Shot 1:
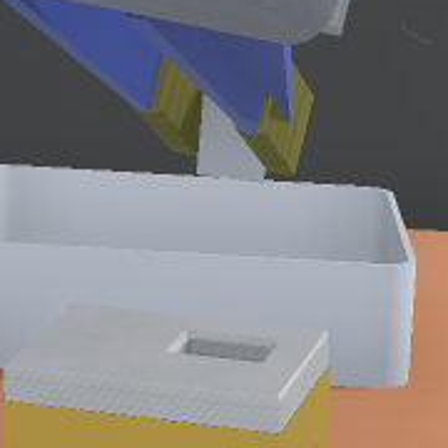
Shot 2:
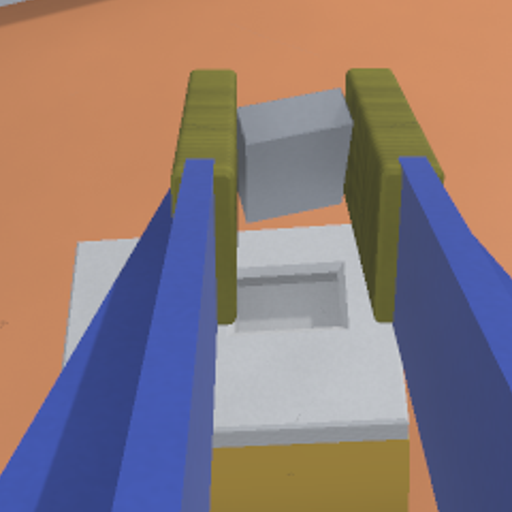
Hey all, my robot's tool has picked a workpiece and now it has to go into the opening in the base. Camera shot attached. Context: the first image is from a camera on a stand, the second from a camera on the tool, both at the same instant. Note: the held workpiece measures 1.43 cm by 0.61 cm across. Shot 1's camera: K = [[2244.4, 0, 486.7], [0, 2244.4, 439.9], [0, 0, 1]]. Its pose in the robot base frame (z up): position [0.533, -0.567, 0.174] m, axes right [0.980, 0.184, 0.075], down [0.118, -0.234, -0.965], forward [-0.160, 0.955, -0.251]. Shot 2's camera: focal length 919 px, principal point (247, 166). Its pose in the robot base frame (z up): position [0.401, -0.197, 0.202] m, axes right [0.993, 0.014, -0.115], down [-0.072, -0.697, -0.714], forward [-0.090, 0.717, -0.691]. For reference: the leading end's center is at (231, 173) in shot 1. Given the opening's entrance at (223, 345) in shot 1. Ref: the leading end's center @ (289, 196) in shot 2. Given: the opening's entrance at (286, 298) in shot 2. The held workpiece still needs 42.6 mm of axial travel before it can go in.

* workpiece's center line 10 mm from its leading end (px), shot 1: (235, 130)
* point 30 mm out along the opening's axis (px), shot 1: (223, 219)
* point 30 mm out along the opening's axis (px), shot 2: (271, 211)
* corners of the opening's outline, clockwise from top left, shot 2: (234, 274), (336, 268), (340, 322), (234, 328)
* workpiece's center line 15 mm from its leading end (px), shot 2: (292, 138)
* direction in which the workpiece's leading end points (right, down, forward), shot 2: [0.01, 0.55, 0.83]
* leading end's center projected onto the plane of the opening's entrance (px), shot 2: (307, 325)
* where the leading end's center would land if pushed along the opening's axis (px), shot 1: (231, 356)
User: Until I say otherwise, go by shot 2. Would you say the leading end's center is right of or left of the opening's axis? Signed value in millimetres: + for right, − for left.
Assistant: 3
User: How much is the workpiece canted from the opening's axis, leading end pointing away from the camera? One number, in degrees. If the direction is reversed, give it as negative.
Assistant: 3
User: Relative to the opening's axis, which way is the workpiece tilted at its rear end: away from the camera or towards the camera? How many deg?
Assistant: 3 degrees towards
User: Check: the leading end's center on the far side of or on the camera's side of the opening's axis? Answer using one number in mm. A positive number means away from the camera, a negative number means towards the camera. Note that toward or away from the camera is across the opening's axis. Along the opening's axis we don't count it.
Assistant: -6
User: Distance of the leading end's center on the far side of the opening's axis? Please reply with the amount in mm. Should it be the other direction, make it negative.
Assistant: -6
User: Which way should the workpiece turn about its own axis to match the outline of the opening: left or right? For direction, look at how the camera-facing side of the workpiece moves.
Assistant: left
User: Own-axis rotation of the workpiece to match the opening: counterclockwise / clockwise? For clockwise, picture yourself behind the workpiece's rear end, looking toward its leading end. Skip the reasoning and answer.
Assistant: clockwise
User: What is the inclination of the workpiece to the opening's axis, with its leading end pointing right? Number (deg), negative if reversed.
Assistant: -6
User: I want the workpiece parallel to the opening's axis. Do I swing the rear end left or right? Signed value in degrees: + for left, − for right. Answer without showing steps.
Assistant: 6
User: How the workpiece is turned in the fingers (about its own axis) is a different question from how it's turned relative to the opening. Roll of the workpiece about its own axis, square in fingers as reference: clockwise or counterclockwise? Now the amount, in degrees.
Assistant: 13 degrees counterclockwise
